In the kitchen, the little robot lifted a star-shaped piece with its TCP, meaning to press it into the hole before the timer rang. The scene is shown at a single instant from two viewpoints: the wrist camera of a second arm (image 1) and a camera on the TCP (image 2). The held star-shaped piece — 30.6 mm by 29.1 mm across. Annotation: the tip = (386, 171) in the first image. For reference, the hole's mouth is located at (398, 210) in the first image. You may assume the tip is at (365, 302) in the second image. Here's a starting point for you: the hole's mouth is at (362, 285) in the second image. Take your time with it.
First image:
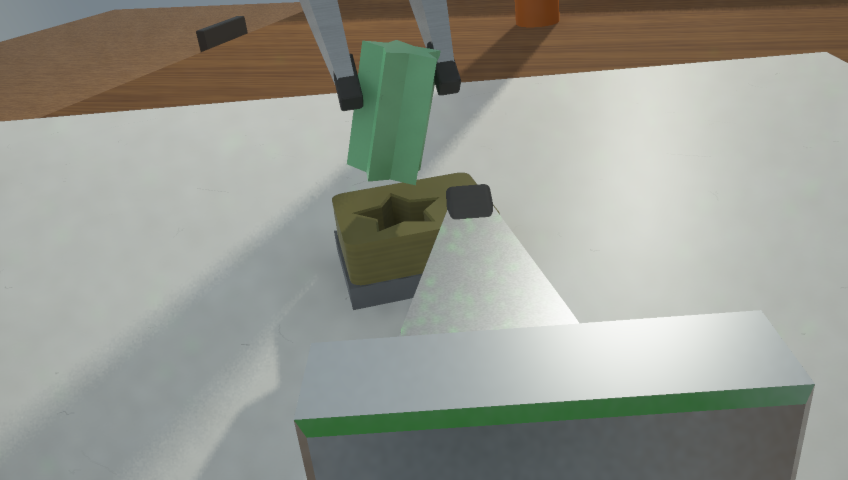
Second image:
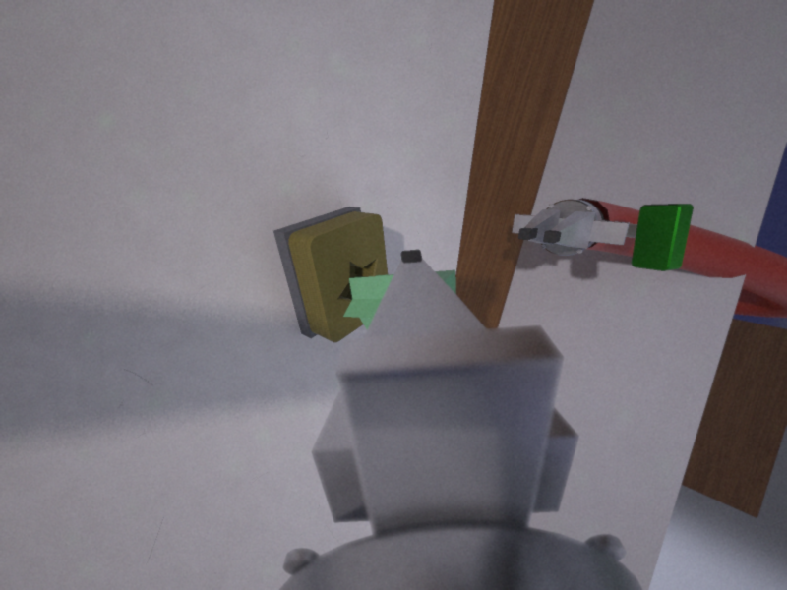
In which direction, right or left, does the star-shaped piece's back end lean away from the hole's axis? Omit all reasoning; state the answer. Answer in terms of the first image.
right
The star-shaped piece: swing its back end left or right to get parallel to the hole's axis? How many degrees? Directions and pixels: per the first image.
left, 15°
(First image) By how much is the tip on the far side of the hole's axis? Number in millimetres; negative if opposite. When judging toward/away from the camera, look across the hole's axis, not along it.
11
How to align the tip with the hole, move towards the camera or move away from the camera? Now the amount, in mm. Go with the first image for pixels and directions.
towards, 11 mm
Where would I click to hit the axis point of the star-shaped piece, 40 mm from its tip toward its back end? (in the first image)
(401, 72)
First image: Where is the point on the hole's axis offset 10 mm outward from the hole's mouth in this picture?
(395, 187)
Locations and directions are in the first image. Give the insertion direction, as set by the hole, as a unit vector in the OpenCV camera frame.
[0.10, 0.89, 0.45]
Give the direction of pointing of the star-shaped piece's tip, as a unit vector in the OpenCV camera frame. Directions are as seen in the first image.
[-0.16, 0.90, 0.41]
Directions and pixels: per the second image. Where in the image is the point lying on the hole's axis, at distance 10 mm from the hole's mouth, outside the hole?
(375, 289)
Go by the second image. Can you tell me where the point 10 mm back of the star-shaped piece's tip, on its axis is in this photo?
(379, 302)
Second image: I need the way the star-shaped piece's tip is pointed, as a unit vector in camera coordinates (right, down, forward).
[-0.73, 0.01, 0.68]
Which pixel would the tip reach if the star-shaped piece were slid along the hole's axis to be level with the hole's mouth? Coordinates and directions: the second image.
(348, 296)
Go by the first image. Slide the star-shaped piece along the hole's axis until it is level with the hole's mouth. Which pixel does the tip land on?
(389, 200)
